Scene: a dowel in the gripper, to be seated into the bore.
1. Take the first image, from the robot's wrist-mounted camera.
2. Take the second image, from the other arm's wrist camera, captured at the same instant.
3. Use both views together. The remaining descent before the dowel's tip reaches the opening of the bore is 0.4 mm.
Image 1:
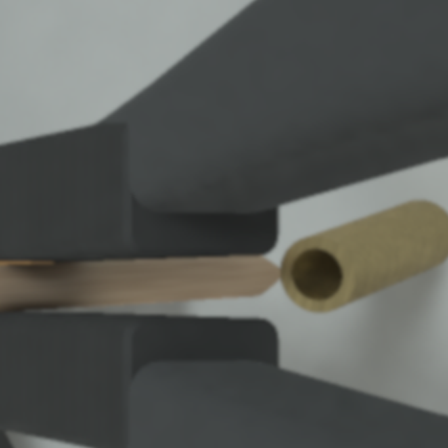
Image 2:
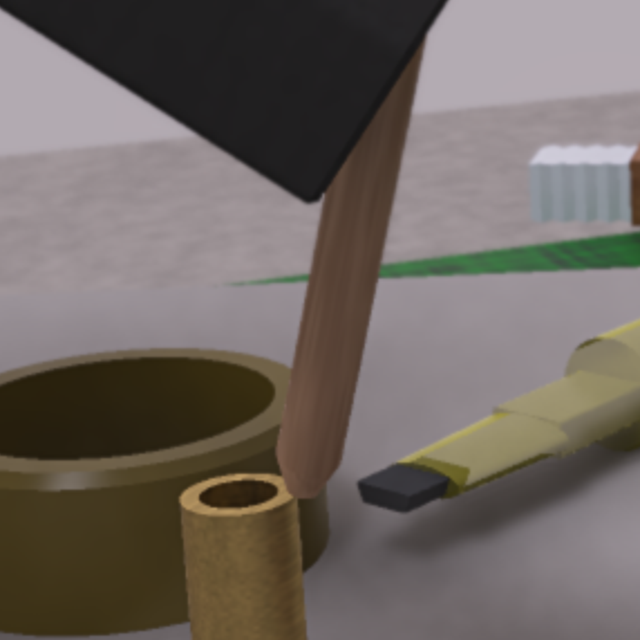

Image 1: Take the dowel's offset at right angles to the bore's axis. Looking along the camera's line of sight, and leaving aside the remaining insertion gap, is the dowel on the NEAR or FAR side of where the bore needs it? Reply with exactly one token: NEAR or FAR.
FAR
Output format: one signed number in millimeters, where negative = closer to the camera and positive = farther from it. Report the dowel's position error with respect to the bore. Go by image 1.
4.2
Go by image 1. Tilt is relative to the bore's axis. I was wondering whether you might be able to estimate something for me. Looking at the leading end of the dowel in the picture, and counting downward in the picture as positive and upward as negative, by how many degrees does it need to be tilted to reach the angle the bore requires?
-12°
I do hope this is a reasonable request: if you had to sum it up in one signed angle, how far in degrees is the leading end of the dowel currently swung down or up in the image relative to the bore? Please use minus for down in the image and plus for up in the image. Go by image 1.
-12°
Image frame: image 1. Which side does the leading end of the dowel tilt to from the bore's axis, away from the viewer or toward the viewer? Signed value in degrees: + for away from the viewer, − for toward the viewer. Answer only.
-13
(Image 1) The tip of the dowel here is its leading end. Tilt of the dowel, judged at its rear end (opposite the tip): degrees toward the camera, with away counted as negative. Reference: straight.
-13°
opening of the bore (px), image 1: (316, 274)
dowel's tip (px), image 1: (272, 273)
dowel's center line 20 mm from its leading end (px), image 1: (130, 281)
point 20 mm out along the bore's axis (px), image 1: (225, 309)
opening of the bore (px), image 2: (238, 494)
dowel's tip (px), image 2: (302, 490)
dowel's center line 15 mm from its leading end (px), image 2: (340, 294)
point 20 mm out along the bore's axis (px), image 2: (216, 209)
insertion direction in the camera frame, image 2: [0.03, 0.97, 0.22]
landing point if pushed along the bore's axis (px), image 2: (302, 496)
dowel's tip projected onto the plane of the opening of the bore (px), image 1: (274, 273)
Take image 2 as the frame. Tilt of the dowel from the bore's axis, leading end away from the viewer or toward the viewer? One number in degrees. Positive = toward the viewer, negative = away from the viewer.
-12
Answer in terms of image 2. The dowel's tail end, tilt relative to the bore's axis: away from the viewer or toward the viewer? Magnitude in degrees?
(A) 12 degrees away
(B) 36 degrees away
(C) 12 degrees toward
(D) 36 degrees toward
C
